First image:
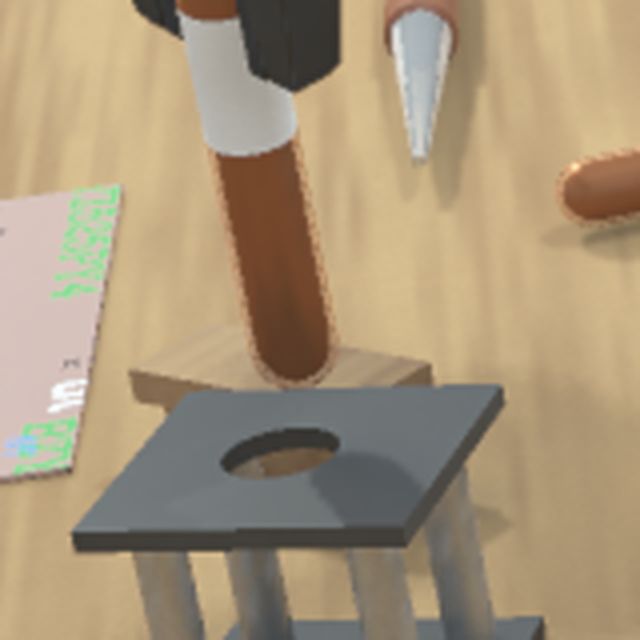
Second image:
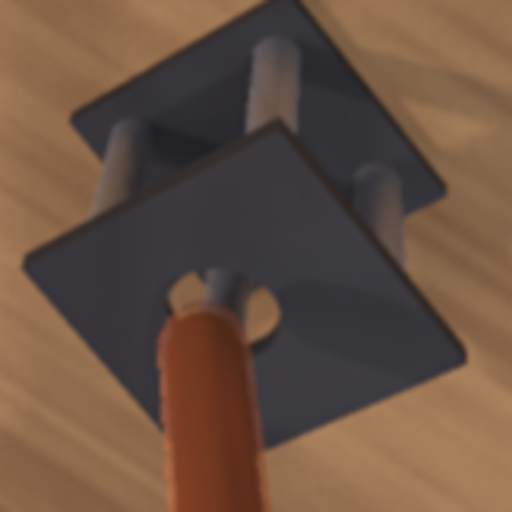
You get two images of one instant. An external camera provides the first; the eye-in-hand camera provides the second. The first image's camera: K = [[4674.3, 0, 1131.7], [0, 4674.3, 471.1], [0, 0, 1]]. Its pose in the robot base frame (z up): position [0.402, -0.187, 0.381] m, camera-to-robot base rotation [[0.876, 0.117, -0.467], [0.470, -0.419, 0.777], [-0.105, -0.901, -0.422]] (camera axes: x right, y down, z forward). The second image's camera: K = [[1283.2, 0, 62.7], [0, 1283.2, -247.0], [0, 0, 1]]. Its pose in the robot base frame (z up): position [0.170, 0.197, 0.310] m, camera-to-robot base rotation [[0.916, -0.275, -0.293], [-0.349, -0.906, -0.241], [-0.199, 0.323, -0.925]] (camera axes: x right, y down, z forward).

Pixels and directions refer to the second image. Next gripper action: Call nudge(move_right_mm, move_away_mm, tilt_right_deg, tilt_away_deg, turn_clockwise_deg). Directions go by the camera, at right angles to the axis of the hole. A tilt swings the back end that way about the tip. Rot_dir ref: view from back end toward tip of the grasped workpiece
nudge(2.1, 4.3, -11, -5, 0)
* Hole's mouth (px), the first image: (280, 453)
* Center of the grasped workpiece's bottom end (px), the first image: (301, 381)
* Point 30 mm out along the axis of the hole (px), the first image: (219, 150)
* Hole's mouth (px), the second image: (223, 315)
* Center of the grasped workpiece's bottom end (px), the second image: (201, 314)
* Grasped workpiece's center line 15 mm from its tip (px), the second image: (215, 462)
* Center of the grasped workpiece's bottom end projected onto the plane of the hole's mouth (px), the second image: (206, 275)
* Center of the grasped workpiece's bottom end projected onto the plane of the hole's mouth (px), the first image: (311, 431)

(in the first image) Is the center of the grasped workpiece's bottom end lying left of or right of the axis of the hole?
Right

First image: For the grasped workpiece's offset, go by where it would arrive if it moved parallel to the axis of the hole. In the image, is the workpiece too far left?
No

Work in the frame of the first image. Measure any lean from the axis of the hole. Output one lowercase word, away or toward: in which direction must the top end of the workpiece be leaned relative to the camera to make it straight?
away

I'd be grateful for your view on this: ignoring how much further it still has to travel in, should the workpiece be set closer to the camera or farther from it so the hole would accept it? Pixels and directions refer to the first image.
closer
